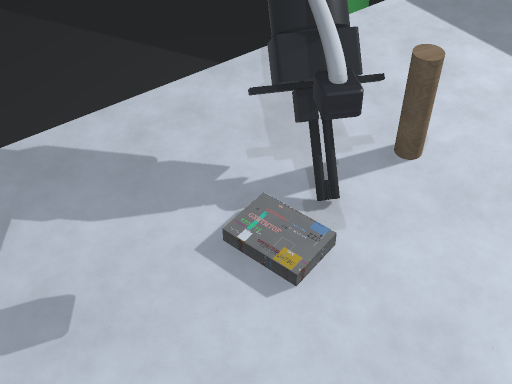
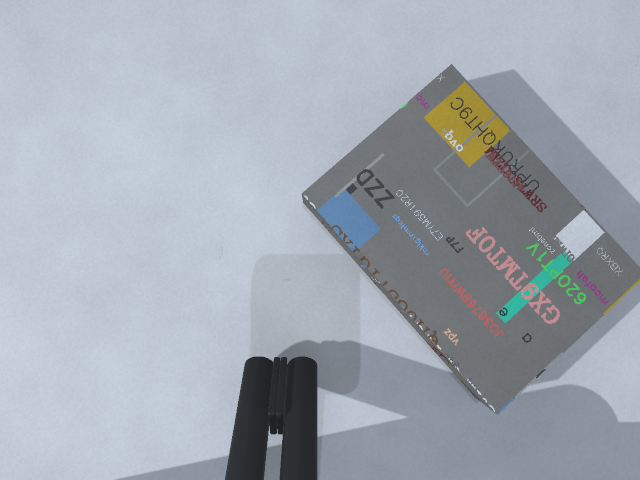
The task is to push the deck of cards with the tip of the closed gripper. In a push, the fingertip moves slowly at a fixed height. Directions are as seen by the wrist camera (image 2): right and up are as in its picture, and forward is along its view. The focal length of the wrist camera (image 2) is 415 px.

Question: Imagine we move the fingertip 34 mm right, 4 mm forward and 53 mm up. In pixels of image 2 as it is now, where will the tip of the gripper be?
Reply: (389, 195)

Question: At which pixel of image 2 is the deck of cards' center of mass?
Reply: (463, 236)

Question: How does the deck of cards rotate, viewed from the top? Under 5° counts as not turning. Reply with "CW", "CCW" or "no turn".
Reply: CW

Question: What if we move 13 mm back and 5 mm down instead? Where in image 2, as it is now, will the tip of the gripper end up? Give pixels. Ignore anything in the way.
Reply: (276, 399)
